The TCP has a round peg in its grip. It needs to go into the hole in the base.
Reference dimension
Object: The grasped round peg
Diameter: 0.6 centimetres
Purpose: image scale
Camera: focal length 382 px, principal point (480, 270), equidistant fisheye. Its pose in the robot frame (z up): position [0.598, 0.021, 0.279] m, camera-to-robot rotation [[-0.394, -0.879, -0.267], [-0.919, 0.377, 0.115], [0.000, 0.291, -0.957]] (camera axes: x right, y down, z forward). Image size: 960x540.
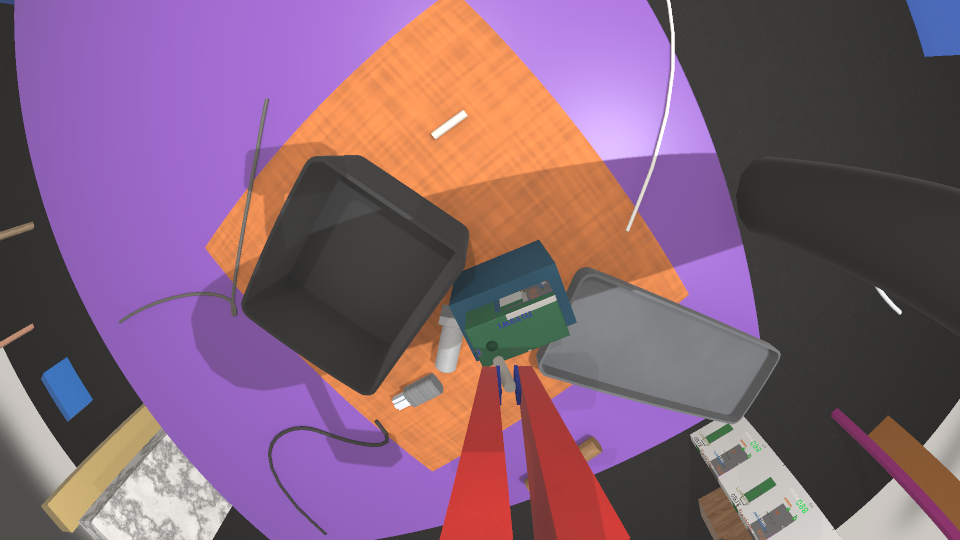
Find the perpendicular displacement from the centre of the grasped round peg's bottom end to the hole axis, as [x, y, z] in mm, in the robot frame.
[4.6, 1.5, 0.0]
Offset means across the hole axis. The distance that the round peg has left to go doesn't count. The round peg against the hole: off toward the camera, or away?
away
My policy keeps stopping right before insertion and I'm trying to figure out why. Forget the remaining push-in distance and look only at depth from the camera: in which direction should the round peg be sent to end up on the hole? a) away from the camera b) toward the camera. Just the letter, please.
b
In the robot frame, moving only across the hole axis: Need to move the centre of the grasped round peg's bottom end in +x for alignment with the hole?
Yes
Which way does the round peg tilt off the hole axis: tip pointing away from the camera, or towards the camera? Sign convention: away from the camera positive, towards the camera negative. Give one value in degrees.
3
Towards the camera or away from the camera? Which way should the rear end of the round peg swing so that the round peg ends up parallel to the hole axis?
Away
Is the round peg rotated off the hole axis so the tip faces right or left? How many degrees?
9° left
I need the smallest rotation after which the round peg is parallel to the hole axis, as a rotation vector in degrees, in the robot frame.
[-10, 0, 0]
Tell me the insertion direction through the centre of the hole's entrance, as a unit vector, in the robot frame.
[0.00, 0.00, -1.00]
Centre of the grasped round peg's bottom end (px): (498, 361)
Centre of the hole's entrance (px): (492, 346)
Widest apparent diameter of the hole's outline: 12 px
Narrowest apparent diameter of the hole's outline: 10 px
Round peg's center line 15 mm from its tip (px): (504, 374)
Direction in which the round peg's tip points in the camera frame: [-0.15, -0.22, 0.96]
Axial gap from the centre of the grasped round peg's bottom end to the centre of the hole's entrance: 10.2 mm
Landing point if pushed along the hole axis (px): (497, 351)
